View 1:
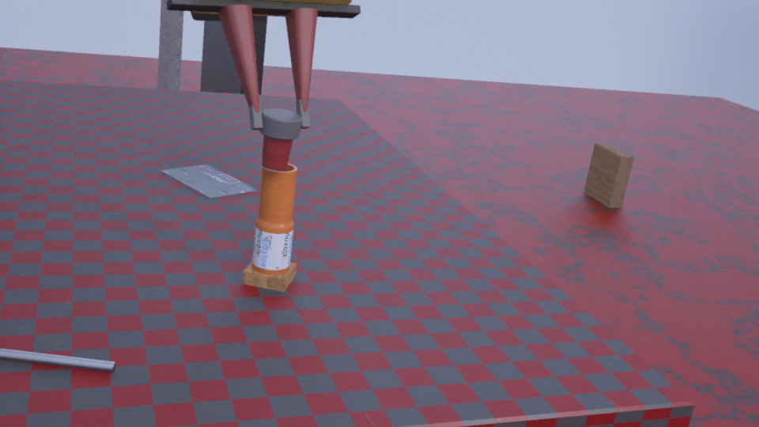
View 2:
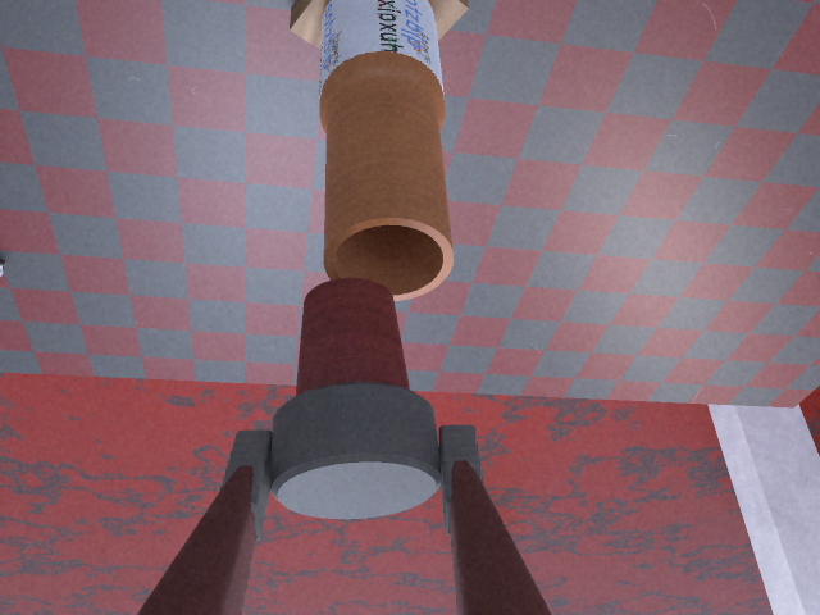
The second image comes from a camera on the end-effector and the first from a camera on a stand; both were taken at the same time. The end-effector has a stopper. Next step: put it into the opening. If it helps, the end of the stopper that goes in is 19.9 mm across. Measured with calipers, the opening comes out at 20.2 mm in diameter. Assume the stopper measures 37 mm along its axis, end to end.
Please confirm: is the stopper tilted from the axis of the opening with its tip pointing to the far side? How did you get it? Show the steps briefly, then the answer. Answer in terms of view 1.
If it were straight, the stopper would be seen about 73° from end-on
It's seen about 71° from end-on
Its tail end leans 73 - 71 = 2° to the near side, so its tip points to the far side
Answer: Yes
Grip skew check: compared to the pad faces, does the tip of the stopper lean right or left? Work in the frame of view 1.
Left
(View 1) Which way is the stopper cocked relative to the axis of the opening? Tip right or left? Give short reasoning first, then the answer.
Tip at (274,166)
30 mm back along its center line: (280,124)
If it were straight, that would be at (278,123)
The difference has a component of 2.3 px right
At about 1.5 px/mm, that's 2.3 / 1.5 = 1.5 mm
Its tail end leans asin(1.5 / 30) = 3° that way, so its tip points left
Answer: Left
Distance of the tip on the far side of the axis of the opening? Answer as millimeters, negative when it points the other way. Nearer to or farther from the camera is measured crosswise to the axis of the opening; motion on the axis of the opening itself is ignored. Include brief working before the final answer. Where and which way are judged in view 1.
View 1: tip at (274,166), opening at (280,167)
View 2: tip at (349,303), opening at (388,262)
Let g be the gap along the axis, d the offset away from view 1's camera, and s the offset to the right in view 1
s ≈ -4.1 mm
In view 1 it looks 0.2 mm out along the axis: 0.96 g + 0.29 d = 0.2
In view 2 it looks 7.5 mm out along the axis: 0.77 g - 0.59 d + 0.26 s = 7.5
Solving: g = 3.3 mm, d = -10.2 mm
Answer: -10.2
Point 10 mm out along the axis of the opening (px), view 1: (281,153)
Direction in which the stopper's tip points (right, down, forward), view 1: [-0.18, 0.91, 0.36]
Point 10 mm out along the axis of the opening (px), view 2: (390,305)
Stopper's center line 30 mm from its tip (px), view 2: (355,452)
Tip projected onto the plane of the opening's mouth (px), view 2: (349,289)
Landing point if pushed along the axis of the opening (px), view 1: (273,170)
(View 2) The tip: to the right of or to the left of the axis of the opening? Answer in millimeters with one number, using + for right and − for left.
-7.6
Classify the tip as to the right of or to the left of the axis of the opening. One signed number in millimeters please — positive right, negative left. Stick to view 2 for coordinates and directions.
-7.6
